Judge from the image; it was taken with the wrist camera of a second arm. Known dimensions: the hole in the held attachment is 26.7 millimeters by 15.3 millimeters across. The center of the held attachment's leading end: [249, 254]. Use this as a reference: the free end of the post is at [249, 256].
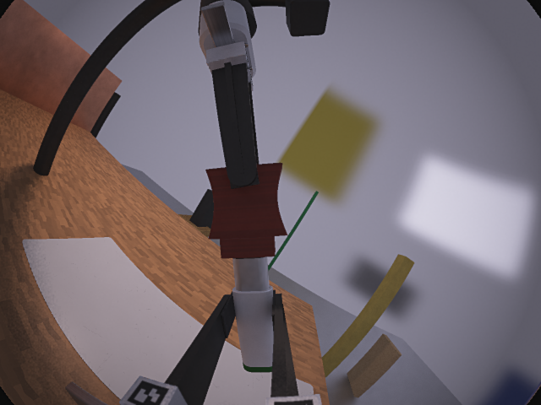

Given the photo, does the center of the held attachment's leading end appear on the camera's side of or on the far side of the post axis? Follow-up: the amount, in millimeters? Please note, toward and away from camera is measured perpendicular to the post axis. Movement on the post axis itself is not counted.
Can't tell exactly from this view: probably between 10.0 mm to the camera's side and 7.0 mm to the far side. I'd look again from closer, or from another side.

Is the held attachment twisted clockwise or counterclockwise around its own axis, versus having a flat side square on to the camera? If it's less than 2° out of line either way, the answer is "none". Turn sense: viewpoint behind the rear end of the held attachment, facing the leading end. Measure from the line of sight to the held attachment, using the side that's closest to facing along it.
clockwise

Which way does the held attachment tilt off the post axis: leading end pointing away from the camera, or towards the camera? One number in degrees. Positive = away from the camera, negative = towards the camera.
-0.1

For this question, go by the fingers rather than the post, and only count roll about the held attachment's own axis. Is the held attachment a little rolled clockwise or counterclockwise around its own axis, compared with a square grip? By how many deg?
0.0°

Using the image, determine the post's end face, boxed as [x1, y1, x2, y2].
[232, 254, 267, 258]

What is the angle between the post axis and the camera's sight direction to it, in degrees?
79.5°

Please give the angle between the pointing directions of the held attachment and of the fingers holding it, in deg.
5.7°

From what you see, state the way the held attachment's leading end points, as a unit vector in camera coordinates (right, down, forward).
[0.07, 0.99, -0.08]

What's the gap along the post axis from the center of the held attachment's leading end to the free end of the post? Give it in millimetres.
1.7 mm

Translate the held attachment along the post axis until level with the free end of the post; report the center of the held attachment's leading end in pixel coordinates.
[249, 256]
